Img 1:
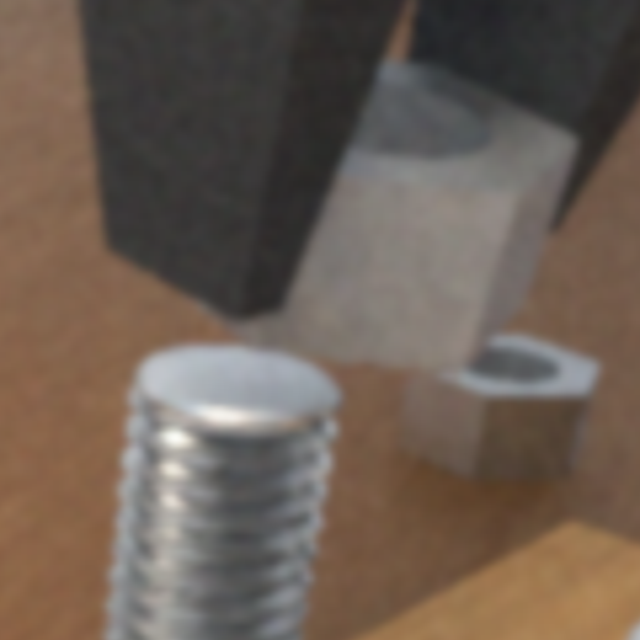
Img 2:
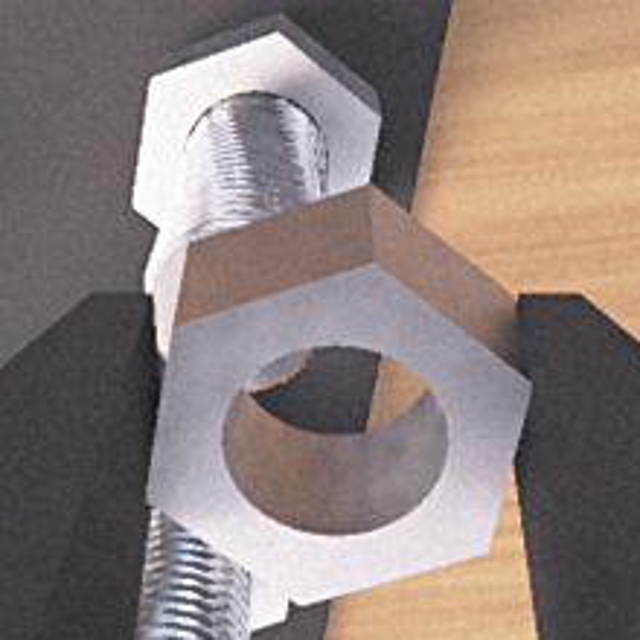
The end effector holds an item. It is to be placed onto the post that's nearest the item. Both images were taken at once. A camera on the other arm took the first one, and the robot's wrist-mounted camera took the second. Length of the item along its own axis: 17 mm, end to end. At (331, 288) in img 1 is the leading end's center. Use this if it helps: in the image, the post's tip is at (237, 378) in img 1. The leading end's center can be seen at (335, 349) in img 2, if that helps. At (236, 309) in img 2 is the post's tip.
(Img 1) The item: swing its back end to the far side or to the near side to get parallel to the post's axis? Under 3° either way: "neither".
far side
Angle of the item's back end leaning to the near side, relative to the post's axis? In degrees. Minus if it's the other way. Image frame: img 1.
5.5
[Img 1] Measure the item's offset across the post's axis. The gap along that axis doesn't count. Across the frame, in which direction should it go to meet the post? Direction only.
left
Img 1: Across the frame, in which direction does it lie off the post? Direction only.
right
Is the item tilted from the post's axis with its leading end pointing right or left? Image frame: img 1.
left
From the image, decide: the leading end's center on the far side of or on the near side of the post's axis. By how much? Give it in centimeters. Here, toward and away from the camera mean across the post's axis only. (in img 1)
0.7 cm to the far side
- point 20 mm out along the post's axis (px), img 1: (265, 168)
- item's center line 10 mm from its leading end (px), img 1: (358, 188)
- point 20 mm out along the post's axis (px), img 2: (225, 386)
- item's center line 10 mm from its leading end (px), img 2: (335, 402)
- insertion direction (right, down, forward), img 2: [0.01, -0.31, 0.95]
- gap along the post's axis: 0.7 cm
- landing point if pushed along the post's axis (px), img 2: (334, 322)
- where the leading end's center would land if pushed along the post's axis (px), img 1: (319, 362)
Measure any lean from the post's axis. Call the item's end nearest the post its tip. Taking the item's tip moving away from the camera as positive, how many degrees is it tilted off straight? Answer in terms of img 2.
-7.9°
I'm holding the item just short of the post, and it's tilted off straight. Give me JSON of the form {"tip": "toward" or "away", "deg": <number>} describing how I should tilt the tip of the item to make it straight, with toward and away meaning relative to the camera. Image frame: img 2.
{"tip": "away", "deg": 7.9}
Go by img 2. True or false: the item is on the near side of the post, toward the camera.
False
